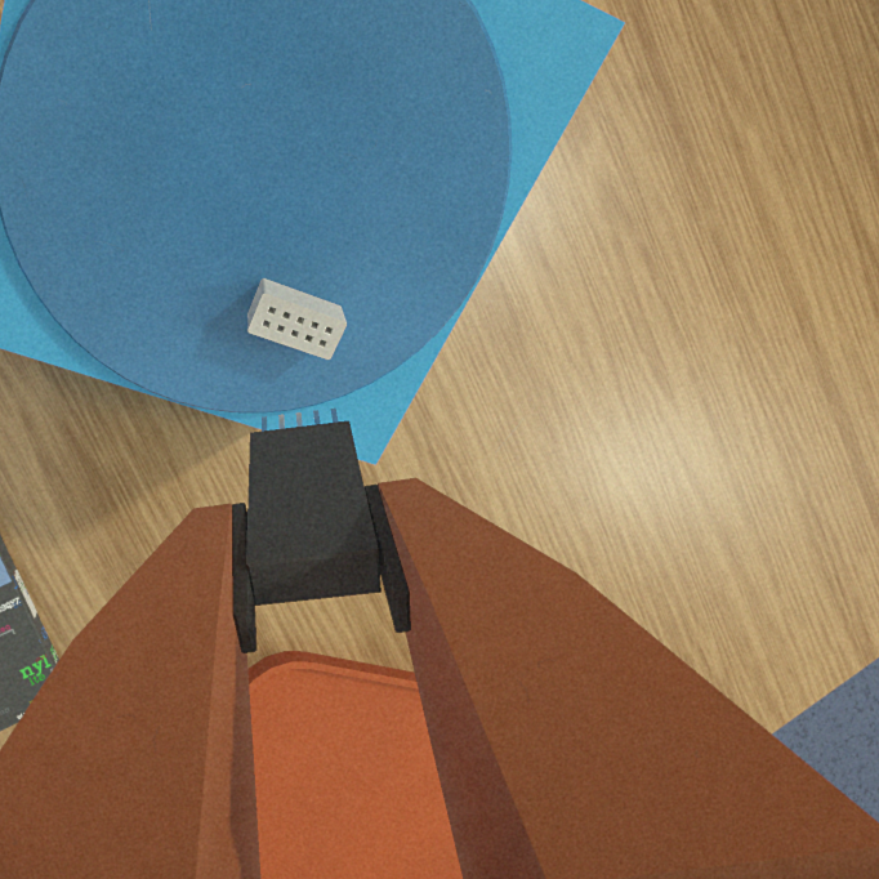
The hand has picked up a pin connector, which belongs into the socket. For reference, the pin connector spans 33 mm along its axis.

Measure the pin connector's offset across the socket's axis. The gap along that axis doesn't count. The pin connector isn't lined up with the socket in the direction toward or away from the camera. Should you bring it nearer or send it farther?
Nearer
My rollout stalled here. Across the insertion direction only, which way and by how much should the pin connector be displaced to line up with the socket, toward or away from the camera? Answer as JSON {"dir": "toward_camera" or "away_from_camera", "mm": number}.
{"dir": "toward_camera", "mm": 6.6}
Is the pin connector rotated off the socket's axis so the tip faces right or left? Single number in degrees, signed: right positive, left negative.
1
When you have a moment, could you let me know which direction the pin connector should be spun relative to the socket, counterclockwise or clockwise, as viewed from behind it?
Clockwise
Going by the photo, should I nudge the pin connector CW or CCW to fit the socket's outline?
Nudge it 29° CW.
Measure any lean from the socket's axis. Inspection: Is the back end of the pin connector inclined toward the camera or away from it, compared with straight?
The back end is inclined 2° toward the camera.
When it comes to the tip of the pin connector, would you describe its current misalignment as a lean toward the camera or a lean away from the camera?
Away
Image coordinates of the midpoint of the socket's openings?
(297, 327)
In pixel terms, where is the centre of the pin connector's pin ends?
(299, 422)
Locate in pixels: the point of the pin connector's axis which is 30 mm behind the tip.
(313, 562)
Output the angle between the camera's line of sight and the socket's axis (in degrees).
24°
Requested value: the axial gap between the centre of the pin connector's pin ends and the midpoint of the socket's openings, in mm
18.8 mm
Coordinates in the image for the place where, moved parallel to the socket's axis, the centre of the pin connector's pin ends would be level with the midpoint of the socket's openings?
(291, 364)
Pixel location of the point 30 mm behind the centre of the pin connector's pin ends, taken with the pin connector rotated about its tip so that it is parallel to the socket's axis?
(320, 567)
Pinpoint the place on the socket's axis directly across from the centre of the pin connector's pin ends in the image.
(307, 381)
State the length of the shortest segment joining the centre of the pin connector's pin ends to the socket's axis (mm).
6.9 mm
